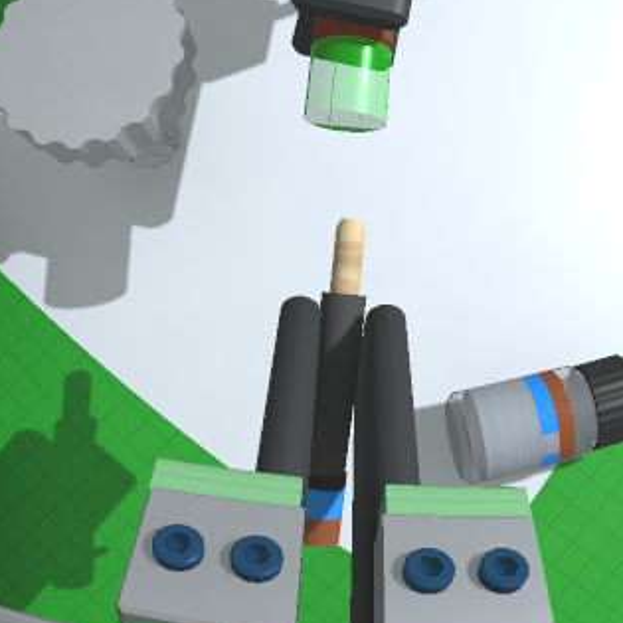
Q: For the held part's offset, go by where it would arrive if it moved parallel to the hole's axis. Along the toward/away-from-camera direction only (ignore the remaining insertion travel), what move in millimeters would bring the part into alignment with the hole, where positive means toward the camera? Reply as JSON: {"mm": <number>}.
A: {"mm": -3.2}

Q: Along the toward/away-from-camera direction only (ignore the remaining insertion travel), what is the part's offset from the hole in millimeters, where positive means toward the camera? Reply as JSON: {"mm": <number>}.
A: {"mm": 3.2}

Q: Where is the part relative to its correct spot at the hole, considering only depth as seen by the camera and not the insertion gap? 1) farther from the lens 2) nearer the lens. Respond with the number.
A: 2

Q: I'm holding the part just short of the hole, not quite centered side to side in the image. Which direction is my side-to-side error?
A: Rightward.
